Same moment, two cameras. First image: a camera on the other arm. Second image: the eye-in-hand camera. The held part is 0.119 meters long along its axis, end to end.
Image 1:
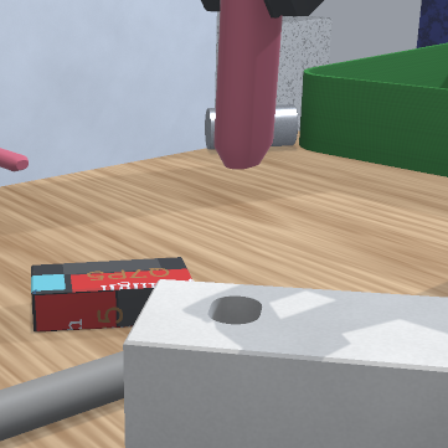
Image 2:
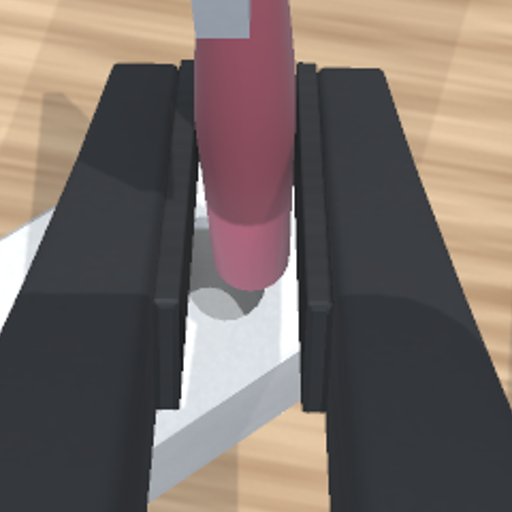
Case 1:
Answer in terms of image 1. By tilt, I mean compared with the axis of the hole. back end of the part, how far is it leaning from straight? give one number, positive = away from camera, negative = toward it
-2°
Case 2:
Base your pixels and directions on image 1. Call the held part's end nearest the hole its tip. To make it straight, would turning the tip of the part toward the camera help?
Yes
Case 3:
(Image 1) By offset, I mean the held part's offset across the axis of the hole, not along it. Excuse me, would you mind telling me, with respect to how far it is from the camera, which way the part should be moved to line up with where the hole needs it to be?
Nearer the camera
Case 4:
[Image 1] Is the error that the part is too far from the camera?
Yes
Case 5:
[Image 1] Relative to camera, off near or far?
Far
